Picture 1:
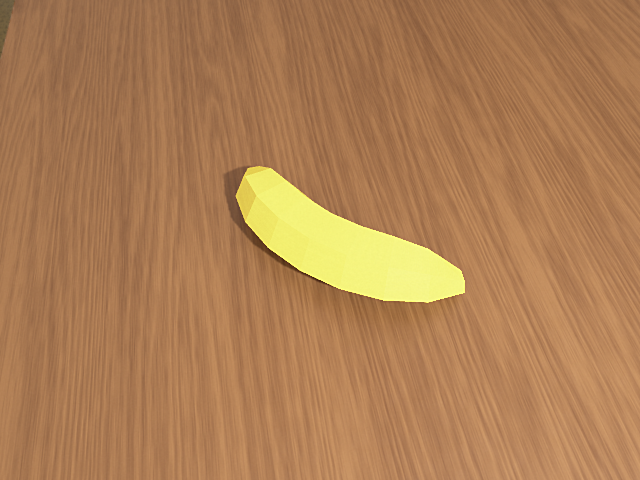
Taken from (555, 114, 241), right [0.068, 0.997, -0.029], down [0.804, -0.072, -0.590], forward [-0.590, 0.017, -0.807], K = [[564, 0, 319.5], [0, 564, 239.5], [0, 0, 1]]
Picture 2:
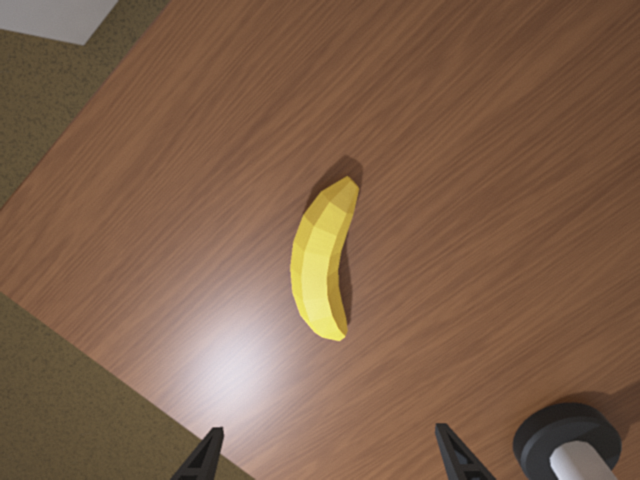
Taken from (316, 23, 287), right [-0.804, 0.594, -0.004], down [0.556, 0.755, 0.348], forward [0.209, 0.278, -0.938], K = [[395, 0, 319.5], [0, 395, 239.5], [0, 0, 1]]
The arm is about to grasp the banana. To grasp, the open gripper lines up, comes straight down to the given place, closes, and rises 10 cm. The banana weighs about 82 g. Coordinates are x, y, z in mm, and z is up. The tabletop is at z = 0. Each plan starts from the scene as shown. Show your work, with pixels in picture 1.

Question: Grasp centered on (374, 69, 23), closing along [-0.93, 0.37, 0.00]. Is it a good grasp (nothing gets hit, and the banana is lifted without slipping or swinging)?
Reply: Open fingertips: (187, 268) and (243, 164)
Their height above the table: 23 mm
Way in: clear.
Between the pads: nothing. They close 2 mm to the side of it.
Answer: No.

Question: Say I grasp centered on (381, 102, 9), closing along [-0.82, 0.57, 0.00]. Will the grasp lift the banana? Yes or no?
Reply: Open fingertips: (247, 284) and (321, 190)
Their height above the table: 9 mm
Way in: clear.
The fingers overlap it by 22 mm from their tips.
Width at the pads: 37 mm
Once gripped, the pads press on it about 5° from head-on.
Weight: about 82 g
Center of mass: (328, 238), 23 mm horizontally from the middle of where it's gripped
The pads can hold that.
Answer: Yes

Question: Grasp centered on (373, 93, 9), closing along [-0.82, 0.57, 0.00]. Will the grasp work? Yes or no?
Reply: Open fingertips: (230, 272) and (304, 181)
Their height above the table: 9 mm
Way in: clear.
The fingers overlap it by 22 mm from their tips.
Width at the pads: 37 mm
Once gripped, the pads press on it about 15° from head-on.
Weight: about 82 g
Center of mass: (328, 238), 34 mm horizontally from the middle of where it's gripped
The pads can hold that.
Answer: Yes
